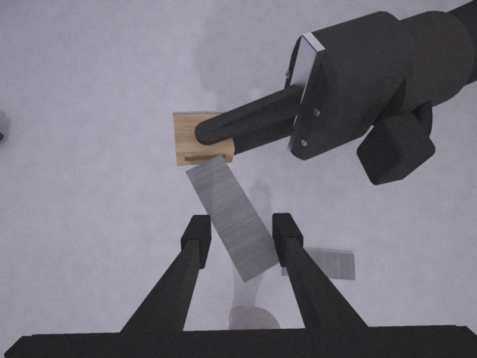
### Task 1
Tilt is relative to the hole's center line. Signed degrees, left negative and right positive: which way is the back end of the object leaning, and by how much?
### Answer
+19°

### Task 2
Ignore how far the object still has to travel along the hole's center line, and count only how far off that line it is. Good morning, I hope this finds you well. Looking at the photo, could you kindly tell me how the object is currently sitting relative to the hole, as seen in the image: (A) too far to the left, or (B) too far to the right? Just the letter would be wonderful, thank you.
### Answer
A

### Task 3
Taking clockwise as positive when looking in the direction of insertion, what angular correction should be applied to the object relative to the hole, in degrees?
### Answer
10°

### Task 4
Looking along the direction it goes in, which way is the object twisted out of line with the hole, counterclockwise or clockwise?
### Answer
It's twisted 10° counterclockwise out of line.

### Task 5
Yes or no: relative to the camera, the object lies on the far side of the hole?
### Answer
No

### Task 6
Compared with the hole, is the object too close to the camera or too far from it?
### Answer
Too close

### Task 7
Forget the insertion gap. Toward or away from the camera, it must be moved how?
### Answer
Away from the camera
